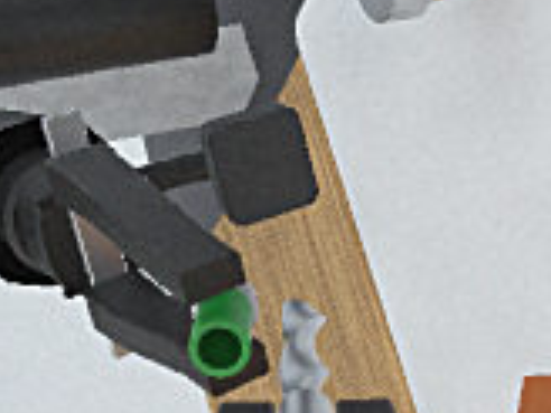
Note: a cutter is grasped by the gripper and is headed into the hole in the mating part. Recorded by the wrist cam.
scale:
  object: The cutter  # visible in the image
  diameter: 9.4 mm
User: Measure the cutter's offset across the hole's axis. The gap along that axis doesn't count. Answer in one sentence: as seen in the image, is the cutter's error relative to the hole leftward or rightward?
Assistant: Its error is rightward.

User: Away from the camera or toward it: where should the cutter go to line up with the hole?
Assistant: Away from it

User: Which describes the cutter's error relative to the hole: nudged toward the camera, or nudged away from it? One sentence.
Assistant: It's nudged toward the camera.
